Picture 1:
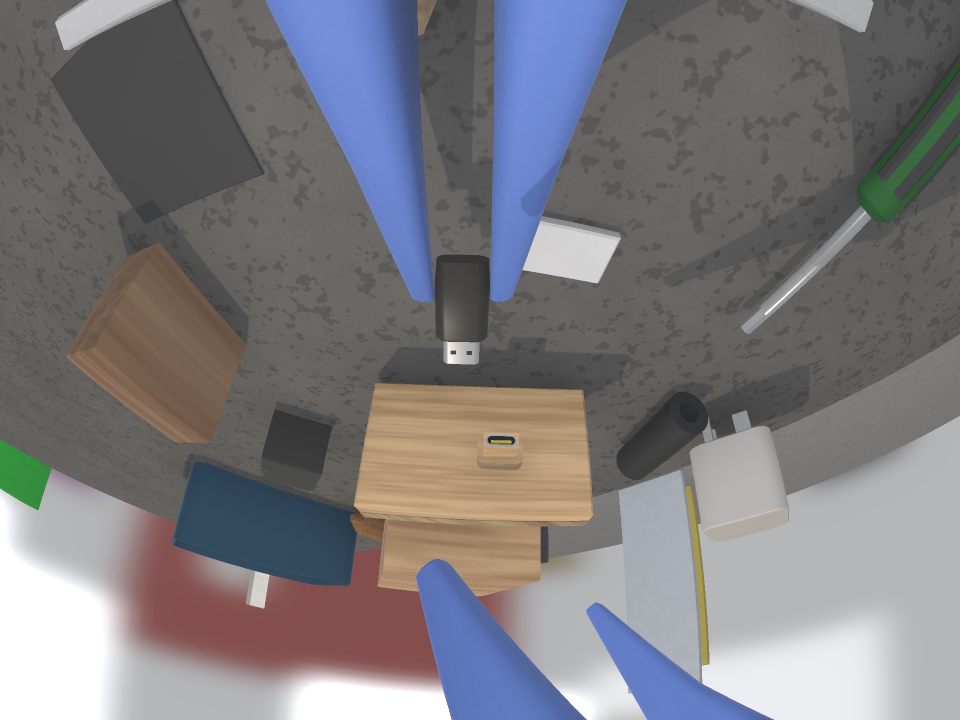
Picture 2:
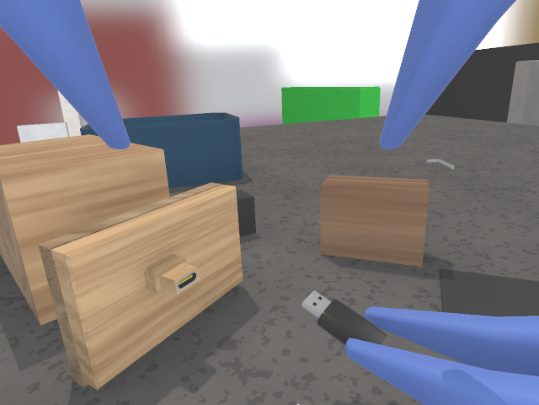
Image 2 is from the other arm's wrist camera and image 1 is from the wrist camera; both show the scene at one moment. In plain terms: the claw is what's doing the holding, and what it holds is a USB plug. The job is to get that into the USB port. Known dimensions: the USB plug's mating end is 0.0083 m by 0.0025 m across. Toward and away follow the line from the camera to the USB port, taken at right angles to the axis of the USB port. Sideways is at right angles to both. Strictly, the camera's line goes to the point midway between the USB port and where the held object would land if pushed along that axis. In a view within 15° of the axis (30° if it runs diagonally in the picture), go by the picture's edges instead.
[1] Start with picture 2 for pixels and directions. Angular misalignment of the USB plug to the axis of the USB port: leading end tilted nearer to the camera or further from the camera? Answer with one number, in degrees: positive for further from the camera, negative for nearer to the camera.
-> -12.8
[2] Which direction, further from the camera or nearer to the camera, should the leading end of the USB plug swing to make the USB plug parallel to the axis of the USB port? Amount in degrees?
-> Further, 12.8°
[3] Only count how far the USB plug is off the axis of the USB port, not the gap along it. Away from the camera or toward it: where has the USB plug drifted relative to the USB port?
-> Away from it
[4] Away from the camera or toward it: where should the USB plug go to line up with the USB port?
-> Toward it
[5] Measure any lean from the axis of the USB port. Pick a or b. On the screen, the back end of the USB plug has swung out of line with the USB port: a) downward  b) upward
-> a
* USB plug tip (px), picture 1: [461, 361]
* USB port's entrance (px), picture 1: [501, 440]
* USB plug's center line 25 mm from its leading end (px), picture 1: [462, 261]
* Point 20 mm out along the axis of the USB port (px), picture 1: [504, 410]
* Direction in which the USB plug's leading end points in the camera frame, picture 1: [-0.03, 0.84, 0.55]
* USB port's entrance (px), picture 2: [187, 280]
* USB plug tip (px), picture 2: [307, 297]
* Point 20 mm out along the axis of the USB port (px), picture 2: [231, 295]
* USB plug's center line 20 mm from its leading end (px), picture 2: [362, 336]
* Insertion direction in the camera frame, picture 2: [-0.84, -0.13, 0.53]
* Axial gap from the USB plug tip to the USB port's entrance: 42.2 mm
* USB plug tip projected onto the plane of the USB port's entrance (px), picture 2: [208, 267]
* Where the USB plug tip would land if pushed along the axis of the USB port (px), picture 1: [466, 438]
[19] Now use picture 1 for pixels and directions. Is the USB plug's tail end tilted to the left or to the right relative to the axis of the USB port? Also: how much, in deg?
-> Right, 1.4°
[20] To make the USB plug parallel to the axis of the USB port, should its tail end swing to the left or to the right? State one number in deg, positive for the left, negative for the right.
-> +1.4
